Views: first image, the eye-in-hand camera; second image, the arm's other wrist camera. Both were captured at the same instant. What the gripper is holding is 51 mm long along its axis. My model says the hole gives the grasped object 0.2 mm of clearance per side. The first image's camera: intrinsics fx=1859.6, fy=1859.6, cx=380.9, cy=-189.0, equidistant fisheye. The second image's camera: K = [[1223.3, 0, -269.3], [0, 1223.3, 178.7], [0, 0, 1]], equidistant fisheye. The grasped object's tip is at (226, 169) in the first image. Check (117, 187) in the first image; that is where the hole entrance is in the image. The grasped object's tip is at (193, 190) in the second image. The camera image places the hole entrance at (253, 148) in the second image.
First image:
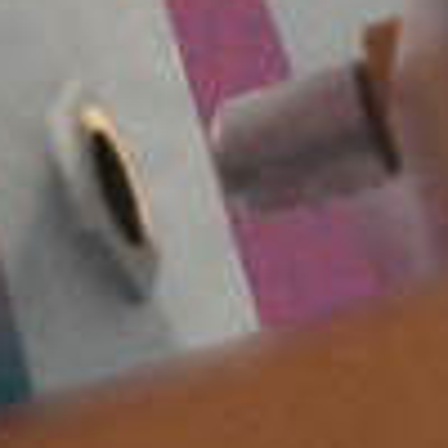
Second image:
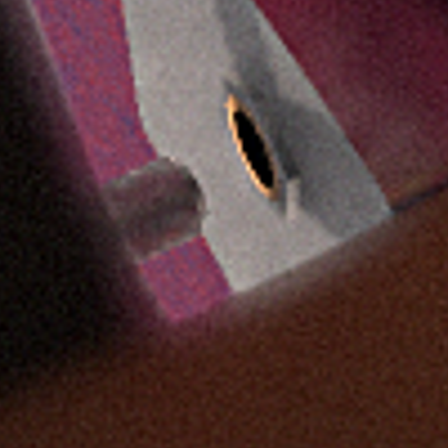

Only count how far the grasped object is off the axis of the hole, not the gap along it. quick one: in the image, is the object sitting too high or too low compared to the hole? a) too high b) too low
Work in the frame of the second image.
b
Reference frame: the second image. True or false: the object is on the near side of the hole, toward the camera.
True
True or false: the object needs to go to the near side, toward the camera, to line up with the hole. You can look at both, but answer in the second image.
False
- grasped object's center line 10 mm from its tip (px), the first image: (345, 129)
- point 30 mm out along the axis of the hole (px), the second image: (33, 246)
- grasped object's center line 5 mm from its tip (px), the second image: (156, 207)
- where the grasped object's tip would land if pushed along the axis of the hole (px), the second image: (265, 157)
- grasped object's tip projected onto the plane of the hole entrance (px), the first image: (112, 208)
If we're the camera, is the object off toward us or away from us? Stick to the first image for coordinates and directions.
toward us
